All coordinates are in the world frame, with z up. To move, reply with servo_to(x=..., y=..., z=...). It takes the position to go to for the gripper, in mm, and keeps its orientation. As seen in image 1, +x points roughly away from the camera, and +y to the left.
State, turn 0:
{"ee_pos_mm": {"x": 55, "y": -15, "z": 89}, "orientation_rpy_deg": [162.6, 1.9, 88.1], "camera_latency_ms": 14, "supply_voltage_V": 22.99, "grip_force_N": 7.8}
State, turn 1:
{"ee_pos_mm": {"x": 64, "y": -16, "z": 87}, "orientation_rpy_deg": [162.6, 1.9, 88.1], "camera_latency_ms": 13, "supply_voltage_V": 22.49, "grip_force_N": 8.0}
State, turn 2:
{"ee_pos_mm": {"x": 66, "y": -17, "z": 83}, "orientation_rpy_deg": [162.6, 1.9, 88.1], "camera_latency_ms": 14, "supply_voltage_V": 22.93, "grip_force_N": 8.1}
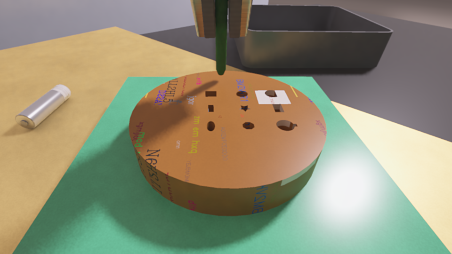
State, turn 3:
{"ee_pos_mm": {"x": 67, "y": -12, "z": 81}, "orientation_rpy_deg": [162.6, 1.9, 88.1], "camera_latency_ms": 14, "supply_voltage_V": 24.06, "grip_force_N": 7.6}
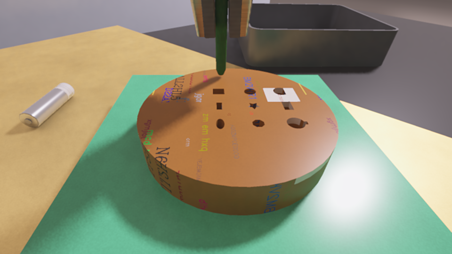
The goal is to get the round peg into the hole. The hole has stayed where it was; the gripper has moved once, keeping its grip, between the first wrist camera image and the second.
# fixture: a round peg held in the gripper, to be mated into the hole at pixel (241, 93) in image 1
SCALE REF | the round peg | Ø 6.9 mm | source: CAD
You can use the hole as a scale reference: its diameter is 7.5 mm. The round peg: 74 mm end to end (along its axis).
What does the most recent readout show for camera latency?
14 ms
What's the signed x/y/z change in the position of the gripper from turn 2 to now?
{"x": 1, "y": 5, "z": -2}
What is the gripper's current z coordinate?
81
